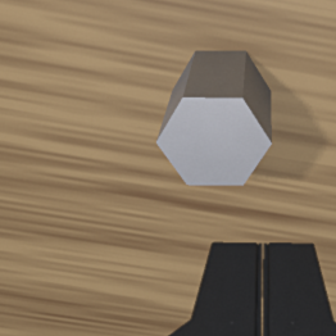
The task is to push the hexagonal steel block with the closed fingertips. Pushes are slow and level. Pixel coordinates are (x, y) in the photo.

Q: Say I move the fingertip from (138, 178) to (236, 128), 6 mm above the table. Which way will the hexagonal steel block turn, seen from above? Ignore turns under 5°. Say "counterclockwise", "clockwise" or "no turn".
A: counterclockwise
